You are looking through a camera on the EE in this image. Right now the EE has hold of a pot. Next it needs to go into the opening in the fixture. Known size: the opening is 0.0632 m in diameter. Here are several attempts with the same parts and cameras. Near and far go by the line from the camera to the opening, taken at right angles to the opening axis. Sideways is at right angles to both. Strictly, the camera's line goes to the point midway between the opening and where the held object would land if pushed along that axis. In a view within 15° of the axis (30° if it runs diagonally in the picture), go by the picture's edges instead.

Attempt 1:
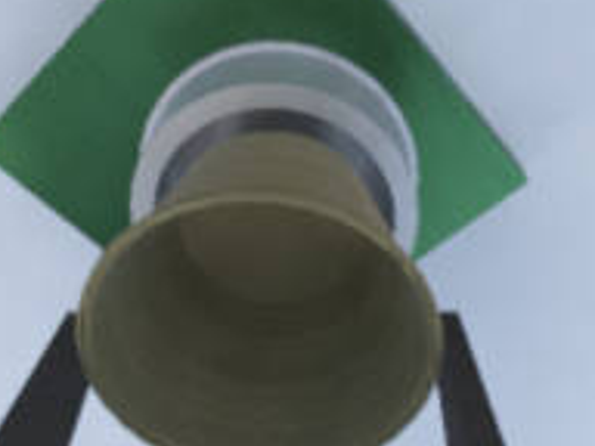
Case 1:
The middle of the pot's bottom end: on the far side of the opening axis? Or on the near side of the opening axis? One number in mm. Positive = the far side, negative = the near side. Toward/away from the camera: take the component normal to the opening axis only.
0.0
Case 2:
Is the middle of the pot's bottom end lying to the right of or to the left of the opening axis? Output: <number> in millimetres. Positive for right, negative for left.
0.0
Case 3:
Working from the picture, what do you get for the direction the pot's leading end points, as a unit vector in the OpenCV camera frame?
[0.00, -0.63, 0.77]
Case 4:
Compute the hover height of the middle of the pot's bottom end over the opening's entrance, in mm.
0.2 mm

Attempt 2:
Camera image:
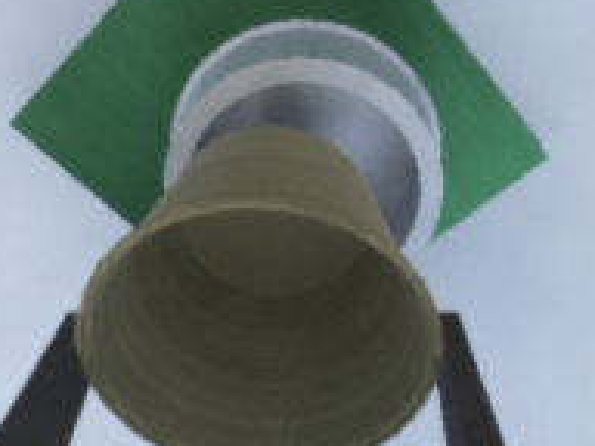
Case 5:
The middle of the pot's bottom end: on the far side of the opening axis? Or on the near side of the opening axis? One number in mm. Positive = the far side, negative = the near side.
1.4
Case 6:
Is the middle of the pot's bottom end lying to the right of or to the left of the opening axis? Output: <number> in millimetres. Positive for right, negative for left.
-7.4
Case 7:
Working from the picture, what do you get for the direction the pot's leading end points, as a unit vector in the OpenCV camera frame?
[0.00, -0.67, 0.74]
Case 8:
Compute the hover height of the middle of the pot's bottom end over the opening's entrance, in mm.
10.1 mm

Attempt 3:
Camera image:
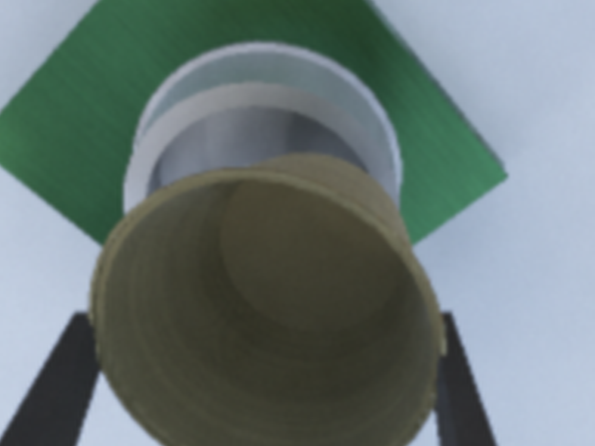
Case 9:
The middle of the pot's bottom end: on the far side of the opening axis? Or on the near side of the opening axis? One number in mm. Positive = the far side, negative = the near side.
2.7
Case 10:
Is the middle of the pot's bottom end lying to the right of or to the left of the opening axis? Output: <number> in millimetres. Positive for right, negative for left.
13.7
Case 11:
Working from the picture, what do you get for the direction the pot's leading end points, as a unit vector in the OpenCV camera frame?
[0.17, -0.49, 0.85]
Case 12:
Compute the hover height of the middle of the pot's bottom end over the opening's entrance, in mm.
8.9 mm

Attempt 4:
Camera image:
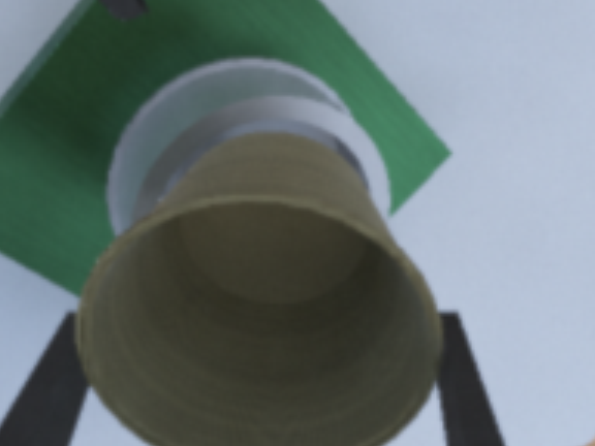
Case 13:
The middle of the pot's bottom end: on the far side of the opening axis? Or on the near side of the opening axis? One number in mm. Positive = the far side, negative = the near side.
-6.3
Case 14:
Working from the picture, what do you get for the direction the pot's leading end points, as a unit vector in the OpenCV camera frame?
[0.00, -0.63, 0.77]
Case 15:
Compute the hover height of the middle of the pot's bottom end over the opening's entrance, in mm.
9.6 mm

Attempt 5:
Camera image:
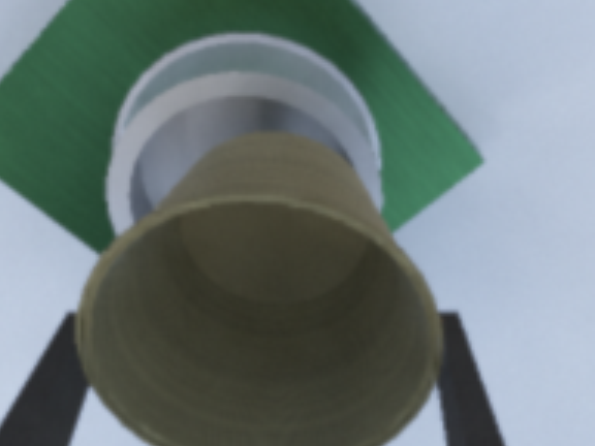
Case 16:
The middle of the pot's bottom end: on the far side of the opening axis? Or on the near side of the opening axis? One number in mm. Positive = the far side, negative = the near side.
-1.9
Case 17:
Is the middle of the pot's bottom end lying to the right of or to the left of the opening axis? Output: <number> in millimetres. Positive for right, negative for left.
7.7
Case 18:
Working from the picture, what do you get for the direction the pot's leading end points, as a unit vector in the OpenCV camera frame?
[0.00, -0.63, 0.77]
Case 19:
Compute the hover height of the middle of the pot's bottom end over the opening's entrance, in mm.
11.8 mm

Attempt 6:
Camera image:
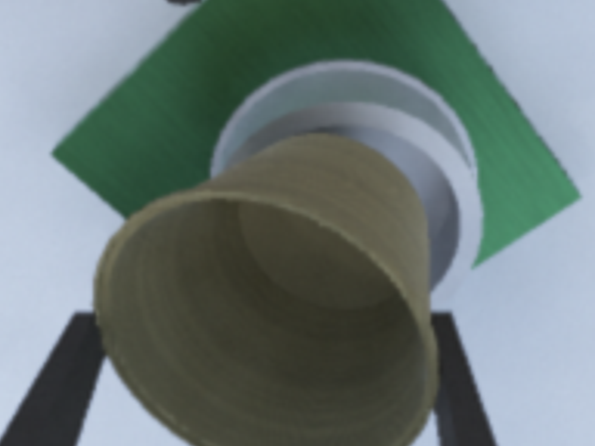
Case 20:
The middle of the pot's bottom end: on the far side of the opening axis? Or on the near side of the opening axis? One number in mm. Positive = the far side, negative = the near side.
-6.6
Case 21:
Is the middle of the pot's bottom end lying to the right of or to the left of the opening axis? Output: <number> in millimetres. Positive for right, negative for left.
-3.9
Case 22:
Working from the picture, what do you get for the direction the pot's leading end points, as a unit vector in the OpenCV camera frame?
[0.28, -0.61, 0.74]
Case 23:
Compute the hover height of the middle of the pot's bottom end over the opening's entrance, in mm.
7.3 mm

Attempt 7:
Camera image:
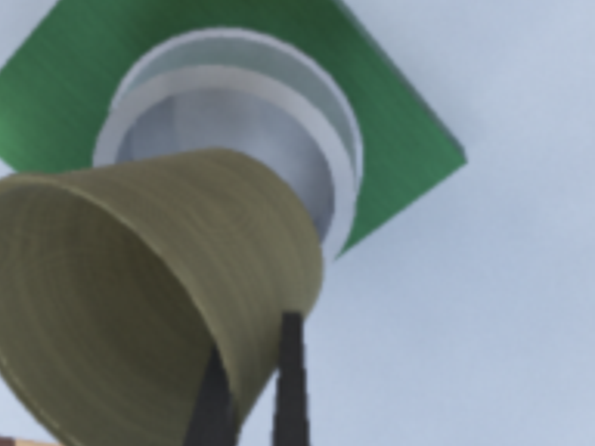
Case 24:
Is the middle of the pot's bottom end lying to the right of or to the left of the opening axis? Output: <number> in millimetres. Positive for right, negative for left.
6.6
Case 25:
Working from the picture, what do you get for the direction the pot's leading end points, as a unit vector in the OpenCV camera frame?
[0.49, -0.50, 0.72]
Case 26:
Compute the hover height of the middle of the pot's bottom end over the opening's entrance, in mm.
25.7 mm
